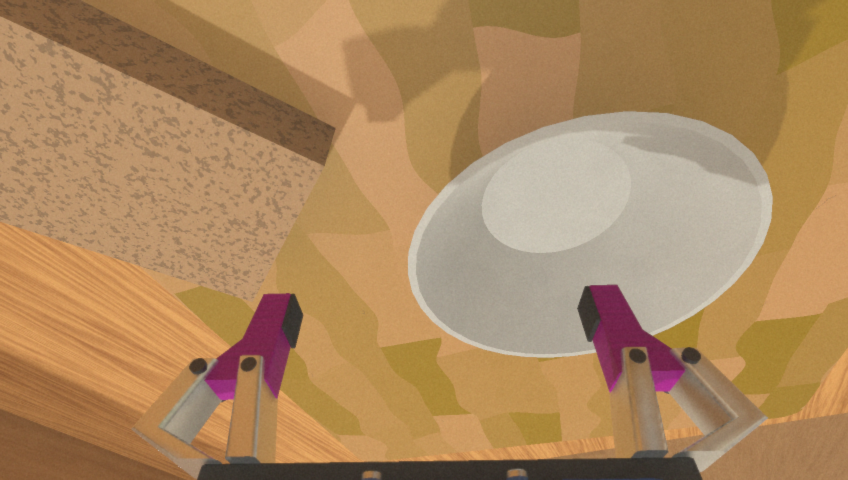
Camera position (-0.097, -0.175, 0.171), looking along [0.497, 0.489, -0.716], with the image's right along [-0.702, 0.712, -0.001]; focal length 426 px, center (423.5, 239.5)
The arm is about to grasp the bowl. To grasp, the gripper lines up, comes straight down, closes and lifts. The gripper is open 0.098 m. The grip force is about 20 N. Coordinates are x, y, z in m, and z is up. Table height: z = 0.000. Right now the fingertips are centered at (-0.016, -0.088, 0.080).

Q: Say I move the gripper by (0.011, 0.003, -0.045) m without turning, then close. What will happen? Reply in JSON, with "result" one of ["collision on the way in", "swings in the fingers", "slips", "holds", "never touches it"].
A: {"result": "swings in the fingers"}
